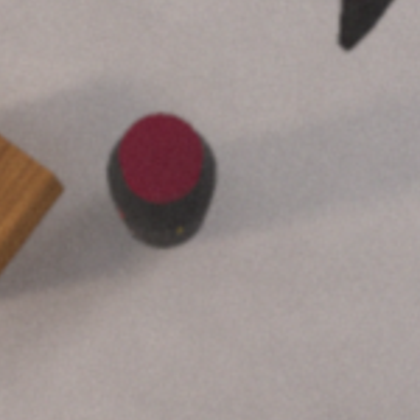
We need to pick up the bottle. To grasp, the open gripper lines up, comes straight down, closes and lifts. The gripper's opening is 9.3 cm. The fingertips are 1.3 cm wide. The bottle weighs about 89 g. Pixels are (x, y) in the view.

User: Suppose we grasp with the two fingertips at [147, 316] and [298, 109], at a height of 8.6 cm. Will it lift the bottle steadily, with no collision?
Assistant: No
